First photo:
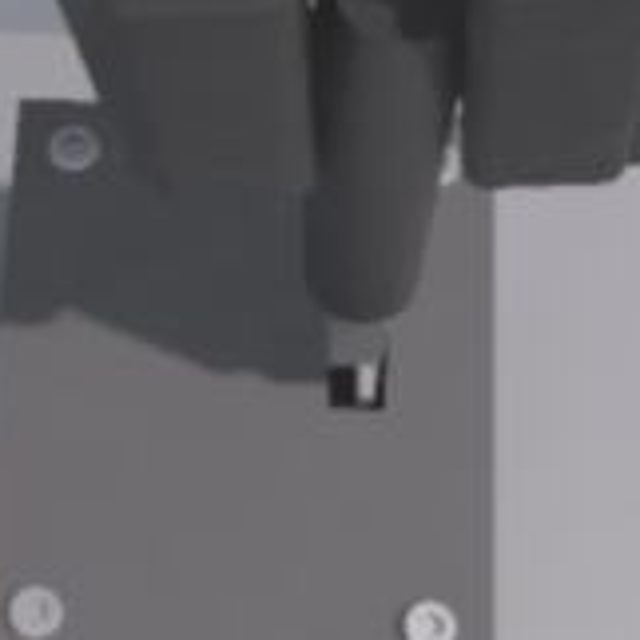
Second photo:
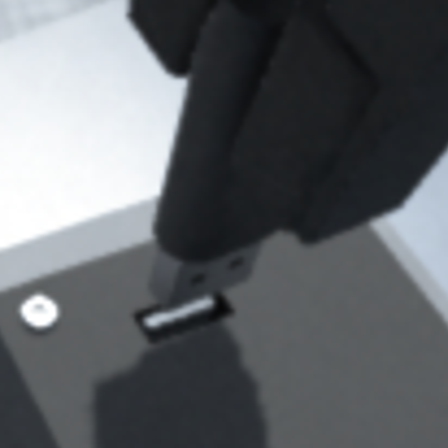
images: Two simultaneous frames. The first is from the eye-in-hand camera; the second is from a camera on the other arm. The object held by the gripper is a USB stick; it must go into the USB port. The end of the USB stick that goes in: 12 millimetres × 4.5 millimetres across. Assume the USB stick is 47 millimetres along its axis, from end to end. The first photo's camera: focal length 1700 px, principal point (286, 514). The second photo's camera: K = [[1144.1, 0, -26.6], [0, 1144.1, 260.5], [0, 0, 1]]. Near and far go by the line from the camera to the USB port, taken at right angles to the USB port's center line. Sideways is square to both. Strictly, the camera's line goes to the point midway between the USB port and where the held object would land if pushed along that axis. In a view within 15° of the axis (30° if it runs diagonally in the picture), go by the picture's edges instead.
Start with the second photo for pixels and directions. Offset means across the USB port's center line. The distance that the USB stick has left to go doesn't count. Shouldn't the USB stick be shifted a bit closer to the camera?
No

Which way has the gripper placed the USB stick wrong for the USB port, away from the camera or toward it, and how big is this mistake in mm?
Toward the camera, 0.9 mm.

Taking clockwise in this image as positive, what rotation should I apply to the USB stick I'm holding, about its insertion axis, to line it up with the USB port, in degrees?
+3°

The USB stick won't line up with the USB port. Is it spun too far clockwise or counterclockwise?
It's spun 3° too far counterclockwise.

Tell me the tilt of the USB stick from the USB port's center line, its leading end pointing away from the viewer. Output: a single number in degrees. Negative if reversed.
1
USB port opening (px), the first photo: (358, 342)
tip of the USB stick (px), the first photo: (352, 300)
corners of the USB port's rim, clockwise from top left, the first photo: (331, 276), (388, 278), (385, 411), (326, 408)
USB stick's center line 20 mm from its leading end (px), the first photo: (367, 181)
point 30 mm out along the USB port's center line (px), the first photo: (381, 177)
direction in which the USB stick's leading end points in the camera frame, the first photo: [-0.02, 0.31, 0.95]
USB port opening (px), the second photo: (183, 313)
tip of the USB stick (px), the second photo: (198, 284)
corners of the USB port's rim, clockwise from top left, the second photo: (131, 313), (216, 283), (236, 313), (150, 345)
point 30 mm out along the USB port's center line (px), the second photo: (237, 160)
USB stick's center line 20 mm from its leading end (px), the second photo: (231, 179)
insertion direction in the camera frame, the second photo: [-0.04, 0.58, 0.81]
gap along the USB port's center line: 8.1 mm
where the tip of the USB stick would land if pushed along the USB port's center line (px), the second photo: (185, 320)
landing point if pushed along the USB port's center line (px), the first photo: (347, 339)
